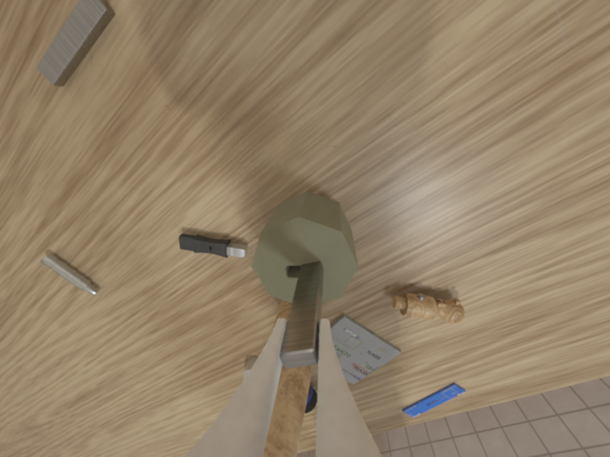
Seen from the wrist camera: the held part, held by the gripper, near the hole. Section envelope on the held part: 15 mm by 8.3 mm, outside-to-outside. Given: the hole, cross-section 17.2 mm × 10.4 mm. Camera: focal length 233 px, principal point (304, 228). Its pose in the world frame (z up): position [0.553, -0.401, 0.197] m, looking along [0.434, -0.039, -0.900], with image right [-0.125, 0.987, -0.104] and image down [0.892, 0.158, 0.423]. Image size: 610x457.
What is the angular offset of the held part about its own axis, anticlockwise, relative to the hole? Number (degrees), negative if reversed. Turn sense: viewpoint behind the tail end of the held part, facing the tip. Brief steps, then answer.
Across its tip, its midline runs from (303, 269) to (321, 265)
Matched to the hole, that would run from (302, 267) to (321, 267)
So it's rolled about 13° anticlockwise
So: 13

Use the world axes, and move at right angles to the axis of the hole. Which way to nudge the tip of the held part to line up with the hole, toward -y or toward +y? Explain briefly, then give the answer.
Move to the right ≈ -9.6 mm, along [0.02, 1.00, 0.00]
Move further from the camera ≈ 7.2 mm, along [1.00, -0.02, 0.00]
y: -9.6 × 1.0 + 7.2 × -0.02 = -9.7 mm
So: -y

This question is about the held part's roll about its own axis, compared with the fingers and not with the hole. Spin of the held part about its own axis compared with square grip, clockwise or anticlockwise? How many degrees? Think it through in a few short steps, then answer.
Across its tip, its midline runs from (303, 269) to (321, 265)
Square in the fingers, that would run from (302, 267) to (321, 267)
So it's rolled about 13° anticlockwise
So: Anticlockwise, 13°

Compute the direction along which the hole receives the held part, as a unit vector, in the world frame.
[0.00, 0.00, -1.00]

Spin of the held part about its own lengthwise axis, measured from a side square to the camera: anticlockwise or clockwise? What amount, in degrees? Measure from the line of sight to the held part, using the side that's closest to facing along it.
Anticlockwise, 23°

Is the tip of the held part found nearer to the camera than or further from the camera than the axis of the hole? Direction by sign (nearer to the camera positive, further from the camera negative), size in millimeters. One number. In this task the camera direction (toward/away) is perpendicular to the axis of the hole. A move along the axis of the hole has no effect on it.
7.2

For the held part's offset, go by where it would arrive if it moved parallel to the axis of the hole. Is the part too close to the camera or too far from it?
Too close

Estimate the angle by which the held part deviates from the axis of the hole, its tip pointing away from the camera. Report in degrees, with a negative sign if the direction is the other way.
6

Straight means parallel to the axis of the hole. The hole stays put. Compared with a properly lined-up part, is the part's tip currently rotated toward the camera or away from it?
The tip is rotated 6° away from the camera.

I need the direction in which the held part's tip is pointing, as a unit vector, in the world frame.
[0.10, 0.01, -1.00]

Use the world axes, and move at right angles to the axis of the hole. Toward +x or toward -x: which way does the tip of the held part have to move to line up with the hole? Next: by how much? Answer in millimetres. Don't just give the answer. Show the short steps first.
Move to the right ≈ -9.6 mm, along [0.02, 1.00, 0.00]
Move further from the camera ≈ 7.2 mm, along [1.00, -0.02, 0.00]
x: -9.6 × 0.02 + 7.2 × 1.0 = 7.0 mm
So: +x, 7.0 mm
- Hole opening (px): (297, 272)
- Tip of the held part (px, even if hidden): (312, 267)
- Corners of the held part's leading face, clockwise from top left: (301, 265), (320, 261), (322, 269), (304, 273)
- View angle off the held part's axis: 29°
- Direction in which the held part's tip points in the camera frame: [0.10, -0.33, 0.94]
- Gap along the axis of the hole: 0.6 mm
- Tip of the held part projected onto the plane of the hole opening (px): (312, 266)
